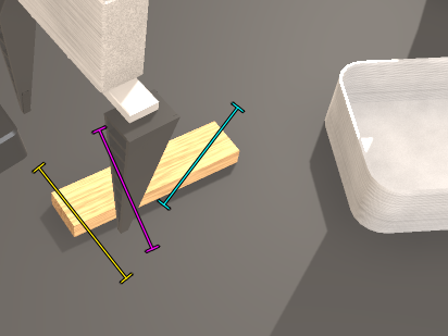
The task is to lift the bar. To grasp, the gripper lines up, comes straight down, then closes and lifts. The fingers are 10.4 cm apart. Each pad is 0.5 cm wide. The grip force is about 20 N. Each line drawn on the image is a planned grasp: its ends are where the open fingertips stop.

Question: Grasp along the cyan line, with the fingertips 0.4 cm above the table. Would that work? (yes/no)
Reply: no
